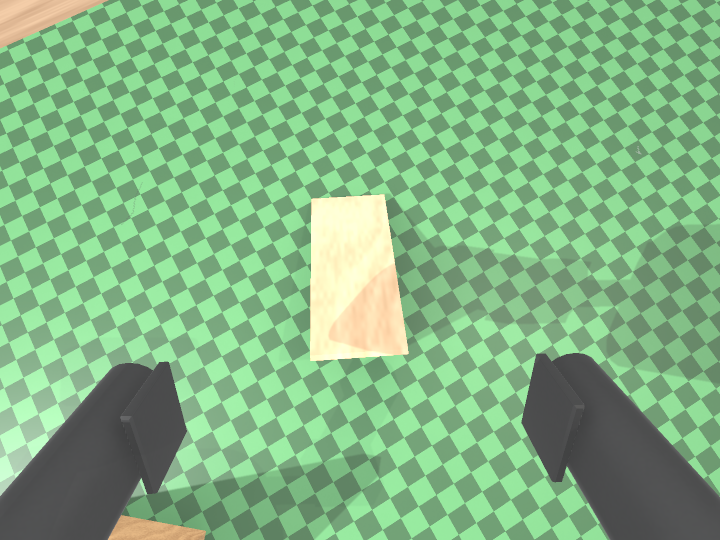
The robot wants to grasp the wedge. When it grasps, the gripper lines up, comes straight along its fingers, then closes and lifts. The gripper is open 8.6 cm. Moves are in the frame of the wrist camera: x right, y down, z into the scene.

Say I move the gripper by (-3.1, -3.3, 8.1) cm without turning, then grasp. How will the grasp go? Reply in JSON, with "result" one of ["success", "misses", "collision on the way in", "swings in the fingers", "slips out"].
{"result": "collision on the way in"}

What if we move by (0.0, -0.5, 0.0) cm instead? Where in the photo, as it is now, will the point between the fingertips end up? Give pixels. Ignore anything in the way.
(354, 374)
